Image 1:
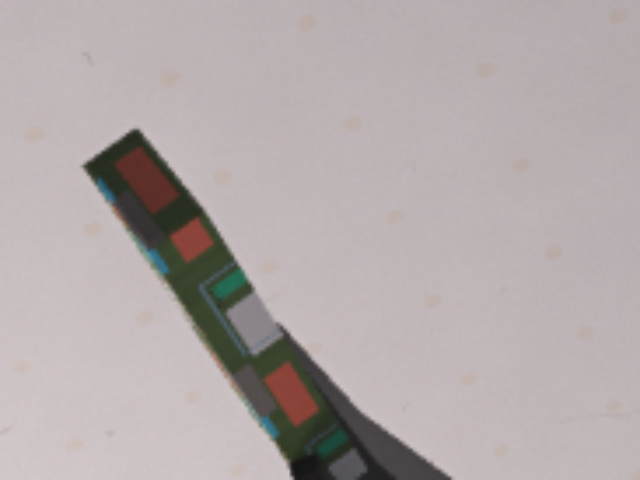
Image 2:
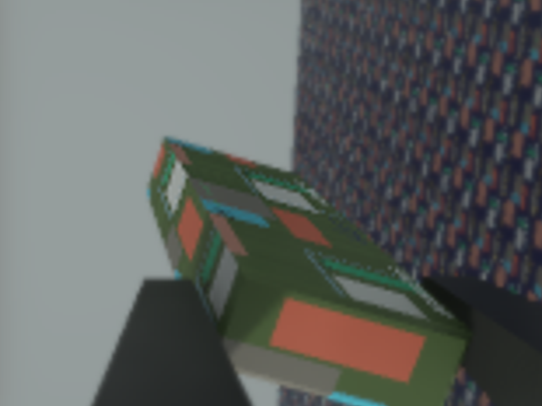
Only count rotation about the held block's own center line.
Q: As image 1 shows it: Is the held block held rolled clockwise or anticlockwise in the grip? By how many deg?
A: anticlockwise, 17 degrees
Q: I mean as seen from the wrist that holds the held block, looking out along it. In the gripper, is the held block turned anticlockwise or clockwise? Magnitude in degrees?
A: clockwise, 17 degrees
